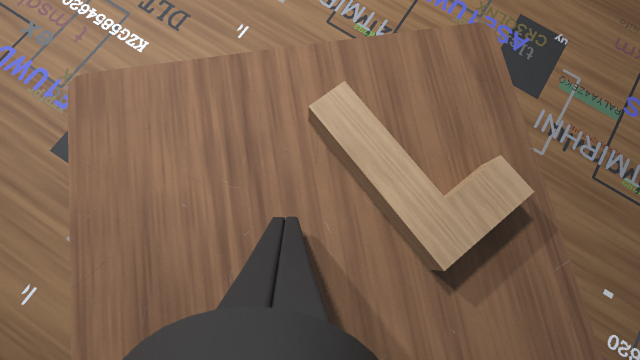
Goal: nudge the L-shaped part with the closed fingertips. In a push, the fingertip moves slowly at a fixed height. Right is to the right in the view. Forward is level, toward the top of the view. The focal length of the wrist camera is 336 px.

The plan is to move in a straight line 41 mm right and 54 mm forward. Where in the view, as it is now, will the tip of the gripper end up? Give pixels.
[366, 121]

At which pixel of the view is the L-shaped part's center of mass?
[411, 181]

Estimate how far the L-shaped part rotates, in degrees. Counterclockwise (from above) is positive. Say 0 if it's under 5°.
-25
